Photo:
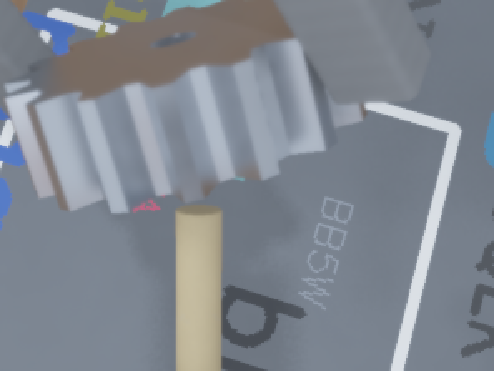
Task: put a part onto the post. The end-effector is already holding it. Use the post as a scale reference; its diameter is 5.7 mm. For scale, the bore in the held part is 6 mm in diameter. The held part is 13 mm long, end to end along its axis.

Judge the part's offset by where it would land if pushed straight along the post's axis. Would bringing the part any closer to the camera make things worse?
No
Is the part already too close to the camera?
No
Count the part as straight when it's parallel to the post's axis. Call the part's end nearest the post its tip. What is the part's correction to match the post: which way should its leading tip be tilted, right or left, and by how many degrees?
Left, 15 degrees
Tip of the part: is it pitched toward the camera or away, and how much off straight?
Away, 9°
